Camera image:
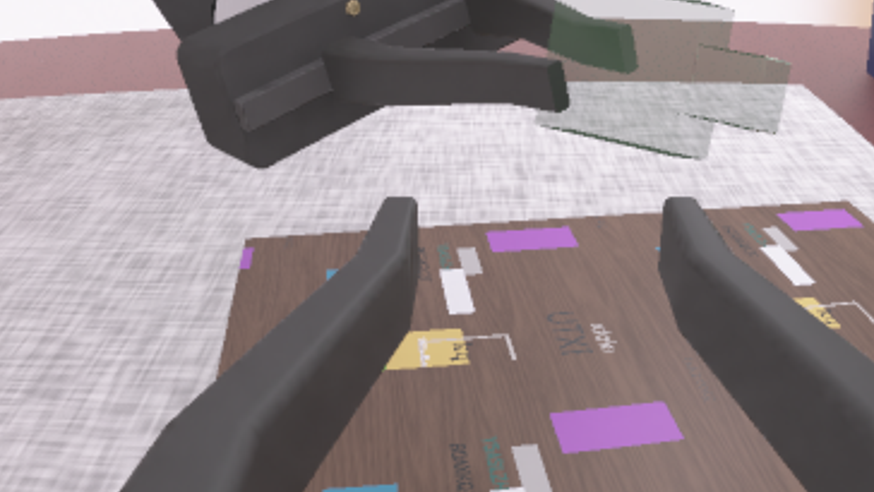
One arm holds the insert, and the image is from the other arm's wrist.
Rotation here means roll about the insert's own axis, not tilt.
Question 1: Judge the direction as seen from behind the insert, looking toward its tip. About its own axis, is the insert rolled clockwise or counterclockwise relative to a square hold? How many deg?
Counterclockwise, 29°
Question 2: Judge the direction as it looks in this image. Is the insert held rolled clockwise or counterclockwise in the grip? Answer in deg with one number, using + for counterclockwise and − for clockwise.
-29
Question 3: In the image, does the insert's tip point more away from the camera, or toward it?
Toward
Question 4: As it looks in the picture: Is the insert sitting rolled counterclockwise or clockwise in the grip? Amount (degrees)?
Clockwise, 29°
